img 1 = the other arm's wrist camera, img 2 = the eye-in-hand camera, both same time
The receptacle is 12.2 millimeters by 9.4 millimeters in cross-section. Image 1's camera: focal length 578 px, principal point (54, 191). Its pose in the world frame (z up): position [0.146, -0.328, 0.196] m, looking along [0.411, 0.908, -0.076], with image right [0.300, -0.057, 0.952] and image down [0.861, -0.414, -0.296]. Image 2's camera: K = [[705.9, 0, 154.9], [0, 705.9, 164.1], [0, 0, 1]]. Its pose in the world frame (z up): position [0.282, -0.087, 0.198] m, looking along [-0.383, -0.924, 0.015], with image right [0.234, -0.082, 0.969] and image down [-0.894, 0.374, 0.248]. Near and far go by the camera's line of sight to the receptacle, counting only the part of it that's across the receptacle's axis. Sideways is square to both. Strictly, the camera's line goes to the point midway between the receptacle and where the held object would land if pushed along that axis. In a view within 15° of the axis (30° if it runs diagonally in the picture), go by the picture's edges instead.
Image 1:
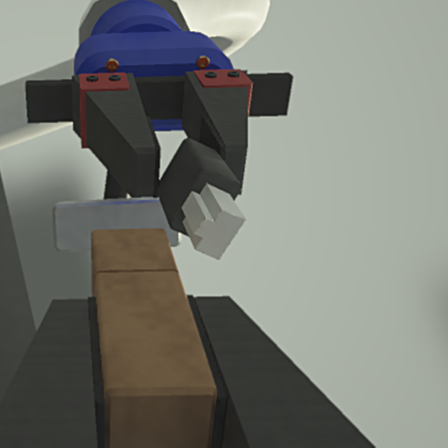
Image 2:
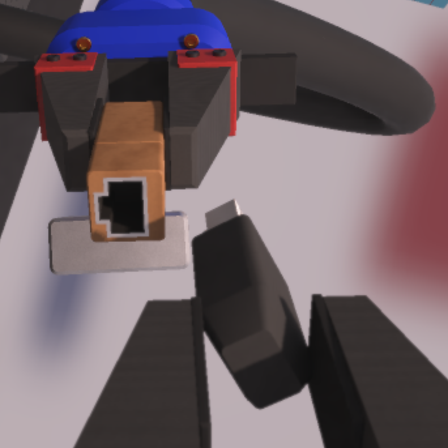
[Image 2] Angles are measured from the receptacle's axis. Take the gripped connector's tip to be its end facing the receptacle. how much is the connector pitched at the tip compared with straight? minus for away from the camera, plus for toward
-3°
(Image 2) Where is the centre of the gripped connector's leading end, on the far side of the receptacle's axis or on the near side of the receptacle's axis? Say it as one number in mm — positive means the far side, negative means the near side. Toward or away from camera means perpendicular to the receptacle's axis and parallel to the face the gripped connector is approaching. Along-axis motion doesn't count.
+2.5
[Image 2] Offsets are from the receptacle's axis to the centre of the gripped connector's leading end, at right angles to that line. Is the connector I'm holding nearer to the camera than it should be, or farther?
It's farther than it should be.
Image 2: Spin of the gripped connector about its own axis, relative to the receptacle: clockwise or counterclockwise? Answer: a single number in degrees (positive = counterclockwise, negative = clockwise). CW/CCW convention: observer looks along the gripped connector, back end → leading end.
+27
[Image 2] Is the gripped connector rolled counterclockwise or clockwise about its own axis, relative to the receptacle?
counterclockwise
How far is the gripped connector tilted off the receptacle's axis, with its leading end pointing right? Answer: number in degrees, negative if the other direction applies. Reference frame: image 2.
0
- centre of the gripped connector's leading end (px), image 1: (220, 235)
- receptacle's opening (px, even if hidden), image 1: (127, 260)
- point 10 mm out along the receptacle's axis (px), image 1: (123, 237)
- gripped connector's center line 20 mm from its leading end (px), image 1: (201, 199)
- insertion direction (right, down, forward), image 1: [-0.01, 0.44, -0.90]
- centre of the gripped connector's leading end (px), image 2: (232, 228)
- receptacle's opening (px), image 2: (126, 207)
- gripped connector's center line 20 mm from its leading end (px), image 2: (243, 278)
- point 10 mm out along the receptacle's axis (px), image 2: (123, 230)
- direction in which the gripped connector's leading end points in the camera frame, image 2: [0.01, -0.35, 0.94]
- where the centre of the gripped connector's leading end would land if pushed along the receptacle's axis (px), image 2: (229, 214)
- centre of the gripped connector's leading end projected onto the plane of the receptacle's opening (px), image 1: (227, 250)
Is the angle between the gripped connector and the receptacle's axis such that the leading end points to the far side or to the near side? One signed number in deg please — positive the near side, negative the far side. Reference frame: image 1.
+2
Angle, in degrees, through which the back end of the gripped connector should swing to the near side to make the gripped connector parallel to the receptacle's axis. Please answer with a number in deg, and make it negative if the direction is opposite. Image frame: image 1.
+2
